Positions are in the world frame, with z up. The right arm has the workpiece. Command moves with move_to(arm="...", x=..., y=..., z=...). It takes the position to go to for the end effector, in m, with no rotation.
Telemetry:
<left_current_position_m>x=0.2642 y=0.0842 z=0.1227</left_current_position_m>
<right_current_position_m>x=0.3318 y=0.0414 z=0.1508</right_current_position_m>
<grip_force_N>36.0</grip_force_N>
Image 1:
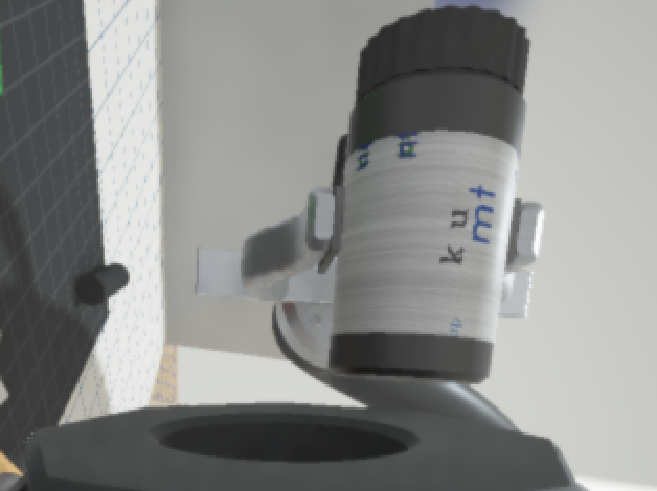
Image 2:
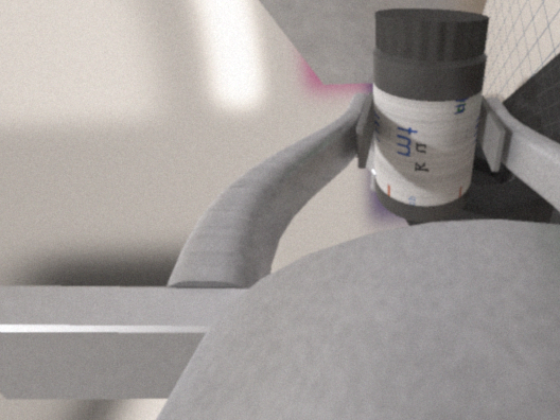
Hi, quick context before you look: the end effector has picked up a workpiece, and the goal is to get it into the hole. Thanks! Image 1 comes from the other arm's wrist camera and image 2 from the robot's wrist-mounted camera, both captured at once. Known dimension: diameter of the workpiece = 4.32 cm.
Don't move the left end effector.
move_to(arm="left", x=0.2642, y=0.0842, z=0.1227)
